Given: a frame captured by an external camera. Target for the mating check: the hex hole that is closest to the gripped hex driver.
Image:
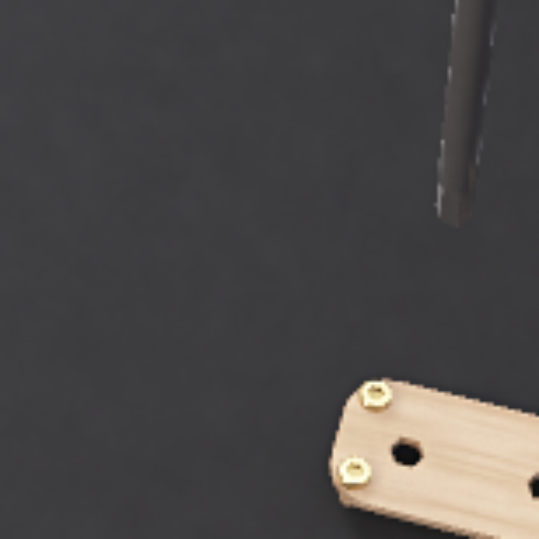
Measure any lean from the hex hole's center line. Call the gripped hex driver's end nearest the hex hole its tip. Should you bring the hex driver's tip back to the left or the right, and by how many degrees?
The left, 3°
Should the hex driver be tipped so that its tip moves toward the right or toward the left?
Its tip should move toward the left.
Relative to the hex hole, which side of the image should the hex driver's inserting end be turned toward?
Left
